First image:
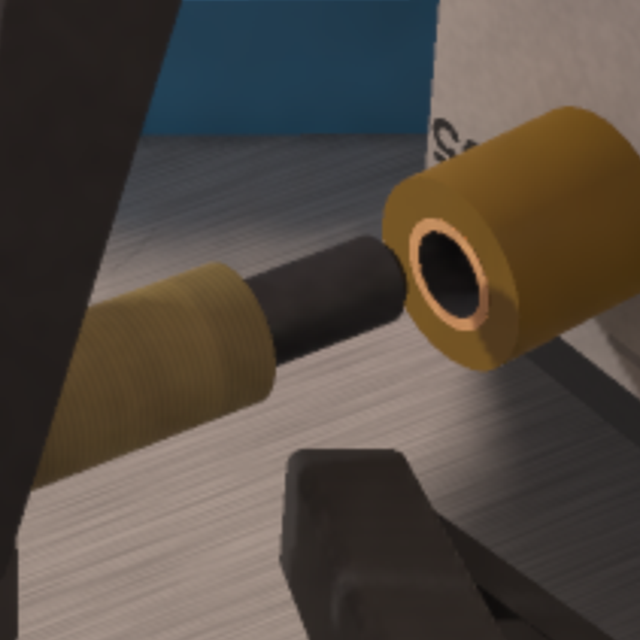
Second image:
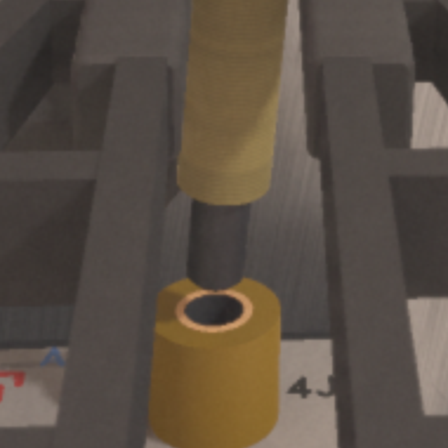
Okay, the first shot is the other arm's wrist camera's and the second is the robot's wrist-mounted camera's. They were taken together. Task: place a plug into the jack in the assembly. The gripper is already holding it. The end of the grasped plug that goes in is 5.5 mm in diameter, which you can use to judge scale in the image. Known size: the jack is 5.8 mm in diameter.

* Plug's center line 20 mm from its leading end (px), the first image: (101, 382)
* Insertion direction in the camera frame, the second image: [-0.05, 0.94, 0.34]
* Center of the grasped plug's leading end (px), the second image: (214, 279)
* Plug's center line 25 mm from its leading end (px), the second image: (235, 45)
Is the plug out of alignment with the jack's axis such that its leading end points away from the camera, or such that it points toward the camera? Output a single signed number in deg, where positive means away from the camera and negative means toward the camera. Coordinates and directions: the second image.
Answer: 3
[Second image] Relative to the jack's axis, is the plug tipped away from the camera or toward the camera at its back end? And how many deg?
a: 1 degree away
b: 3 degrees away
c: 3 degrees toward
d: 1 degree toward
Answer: c
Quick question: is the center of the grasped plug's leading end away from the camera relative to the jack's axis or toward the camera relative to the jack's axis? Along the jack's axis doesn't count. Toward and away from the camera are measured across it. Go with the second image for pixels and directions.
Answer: Toward
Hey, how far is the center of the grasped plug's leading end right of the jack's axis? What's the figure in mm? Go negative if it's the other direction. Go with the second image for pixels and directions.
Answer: 0.0
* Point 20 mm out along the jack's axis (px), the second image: (214, 125)
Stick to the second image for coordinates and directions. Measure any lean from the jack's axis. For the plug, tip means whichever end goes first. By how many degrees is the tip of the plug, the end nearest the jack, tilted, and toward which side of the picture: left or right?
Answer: 4° to the left
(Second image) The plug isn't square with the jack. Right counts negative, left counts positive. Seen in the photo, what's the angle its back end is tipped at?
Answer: -4°
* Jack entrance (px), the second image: (214, 310)
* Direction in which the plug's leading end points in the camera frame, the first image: [0.85, -0.34, 0.40]
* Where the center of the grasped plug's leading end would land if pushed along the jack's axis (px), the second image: (214, 324)
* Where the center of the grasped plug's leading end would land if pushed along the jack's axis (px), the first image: (451, 243)
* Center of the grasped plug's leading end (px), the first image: (388, 274)
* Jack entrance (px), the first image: (449, 274)
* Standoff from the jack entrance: 4.9 mm
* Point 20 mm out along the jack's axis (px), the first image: (185, 405)
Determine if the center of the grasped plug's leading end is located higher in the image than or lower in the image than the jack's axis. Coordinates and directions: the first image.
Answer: Higher
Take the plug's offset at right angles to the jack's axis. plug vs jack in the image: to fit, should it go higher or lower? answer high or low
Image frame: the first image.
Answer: low
